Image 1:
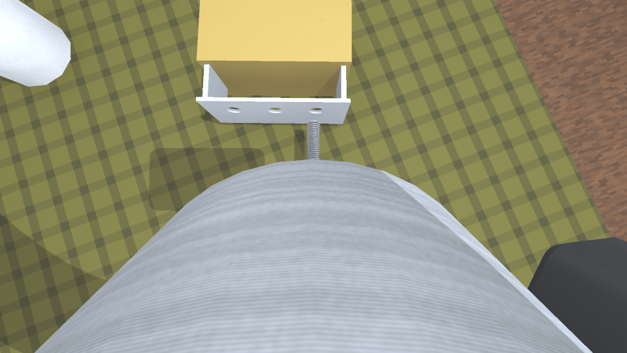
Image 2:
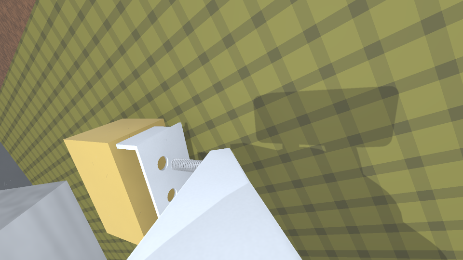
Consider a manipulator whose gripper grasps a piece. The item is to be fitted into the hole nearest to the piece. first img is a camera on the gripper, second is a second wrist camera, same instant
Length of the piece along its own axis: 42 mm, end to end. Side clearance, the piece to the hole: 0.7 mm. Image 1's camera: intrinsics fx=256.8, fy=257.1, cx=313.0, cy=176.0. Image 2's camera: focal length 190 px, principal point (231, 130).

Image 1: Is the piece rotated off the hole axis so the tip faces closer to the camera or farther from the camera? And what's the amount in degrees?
0 degrees
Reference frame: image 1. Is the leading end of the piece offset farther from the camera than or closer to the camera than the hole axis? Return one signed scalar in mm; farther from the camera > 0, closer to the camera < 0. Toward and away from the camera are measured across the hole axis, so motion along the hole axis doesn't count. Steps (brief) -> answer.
Image 1: tip at (313, 122), hole at (316, 110)
Image 2: tip at (174, 163), hole at (163, 163)
Let g be the gap along the axis, d the offset away from image 1's camera, and s the offset to the right in image 1
s ≈ -1.8 mm
In image 1 it looks 6.9 mm out along the axis: 0.94 g + 0.34 d = 6.9
In image 2 it looks -0.5 mm across the axis (down is positive): -0.58 d - 0.81 s = -0.5
Solving: g = 6.1 mm, d = 3.4 mm
=> 3.4
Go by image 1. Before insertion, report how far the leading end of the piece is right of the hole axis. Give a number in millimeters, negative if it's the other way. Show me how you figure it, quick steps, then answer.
Tip at (313, 122), hole at (316, 110)
Gap along the axis ≈ 6.1 mm
Pushed straight in, it lands at (313, 112)
Its miss has a component of 2.9 px left
Scale that way ≈ 1.6 px/mm
Offset = 2.9 / 1.6 = 1.8 mm
=> -1.8
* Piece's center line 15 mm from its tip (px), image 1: (313, 145)
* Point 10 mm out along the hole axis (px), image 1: (316, 126)
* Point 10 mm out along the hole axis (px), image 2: (175, 164)
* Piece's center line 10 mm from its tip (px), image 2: (186, 165)
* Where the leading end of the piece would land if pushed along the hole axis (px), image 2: (167, 163)
